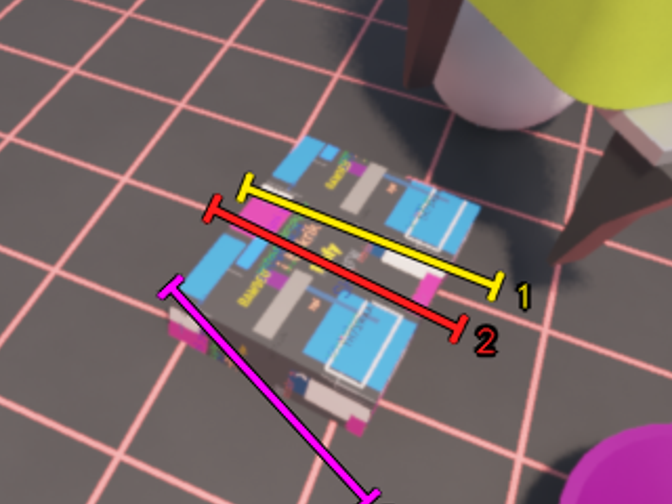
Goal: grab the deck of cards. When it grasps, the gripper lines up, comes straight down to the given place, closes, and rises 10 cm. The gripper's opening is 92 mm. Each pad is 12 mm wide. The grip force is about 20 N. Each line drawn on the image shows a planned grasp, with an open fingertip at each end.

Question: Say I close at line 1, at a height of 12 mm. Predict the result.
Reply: It's held firmly, and lifts cleanly.
